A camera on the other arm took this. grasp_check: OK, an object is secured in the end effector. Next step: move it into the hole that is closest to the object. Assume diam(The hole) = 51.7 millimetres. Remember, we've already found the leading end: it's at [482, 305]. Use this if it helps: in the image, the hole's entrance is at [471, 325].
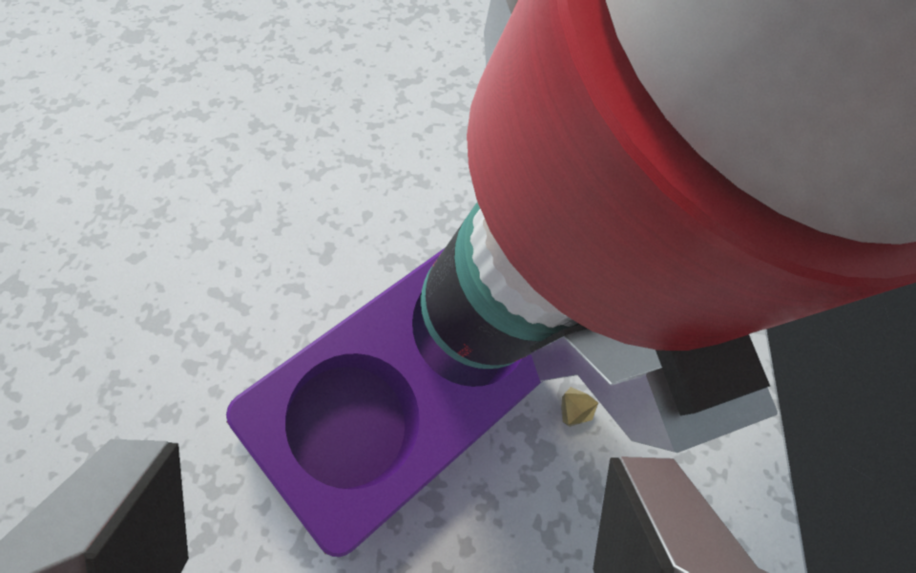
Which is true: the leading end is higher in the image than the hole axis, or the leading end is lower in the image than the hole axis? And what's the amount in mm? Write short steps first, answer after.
Leading end at [482, 305], hole at [471, 325]
Gap along the axis ≈ 22.1 mm
Pushed straight in, it lands at [467, 319]
Its miss has a component of 6.4 px toward the top of the picture
Scale that way ≈ 2.28 px/mm
Offset = 6.4 / 2.28 = 2.8 mm
Answer: 2.8 mm higher
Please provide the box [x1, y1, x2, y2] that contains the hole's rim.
[412, 268, 528, 386]
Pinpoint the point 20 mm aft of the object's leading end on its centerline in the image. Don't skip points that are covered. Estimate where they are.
[499, 291]
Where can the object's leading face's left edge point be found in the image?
[425, 301]
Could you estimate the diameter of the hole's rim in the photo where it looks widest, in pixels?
121
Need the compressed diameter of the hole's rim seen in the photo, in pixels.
112
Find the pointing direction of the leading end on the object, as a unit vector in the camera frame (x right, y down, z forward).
[-0.26, 0.29, 0.92]
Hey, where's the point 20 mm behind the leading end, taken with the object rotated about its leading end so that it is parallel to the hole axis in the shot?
[499, 291]
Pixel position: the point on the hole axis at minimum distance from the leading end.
[487, 312]
